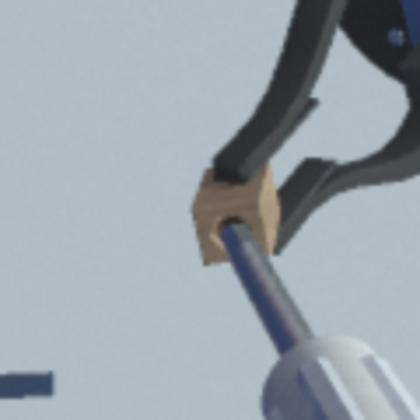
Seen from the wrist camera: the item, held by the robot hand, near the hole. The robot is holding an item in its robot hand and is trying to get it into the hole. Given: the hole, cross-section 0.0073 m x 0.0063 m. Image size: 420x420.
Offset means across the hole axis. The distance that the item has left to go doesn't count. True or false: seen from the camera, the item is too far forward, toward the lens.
True
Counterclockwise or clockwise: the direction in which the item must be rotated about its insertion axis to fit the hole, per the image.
counterclockwise
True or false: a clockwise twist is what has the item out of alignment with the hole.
True
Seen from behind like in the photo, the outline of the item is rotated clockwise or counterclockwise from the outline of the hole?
clockwise
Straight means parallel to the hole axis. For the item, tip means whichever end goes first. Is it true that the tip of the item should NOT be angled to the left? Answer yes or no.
yes
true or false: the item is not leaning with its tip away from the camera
false
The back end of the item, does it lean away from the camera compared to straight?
No
